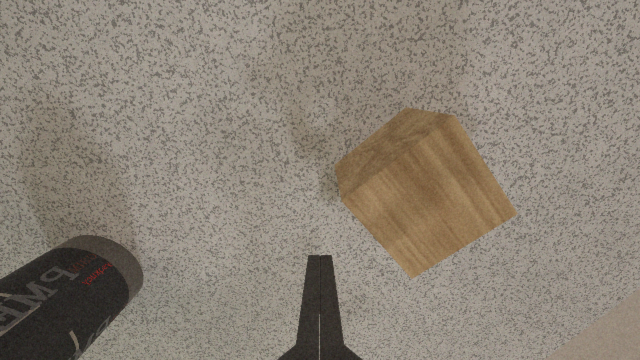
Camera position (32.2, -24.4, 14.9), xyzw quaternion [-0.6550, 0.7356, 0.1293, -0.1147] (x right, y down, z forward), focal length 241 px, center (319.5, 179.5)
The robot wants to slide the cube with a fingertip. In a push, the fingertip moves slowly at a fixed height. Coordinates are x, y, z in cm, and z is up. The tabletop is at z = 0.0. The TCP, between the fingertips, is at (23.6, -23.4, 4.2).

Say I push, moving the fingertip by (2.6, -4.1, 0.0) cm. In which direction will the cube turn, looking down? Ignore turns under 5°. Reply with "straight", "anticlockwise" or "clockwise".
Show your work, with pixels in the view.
The push goes from (320, 264) to (397, 212).
In the view, it goes mostly right.
The center of mass is at (408, 184). Projected to the push's height, it's at (419, 195).
The push's line passes through the center of mass.
Pushing right, through the center of mass, slides it with almost no turn.
Answer: straight
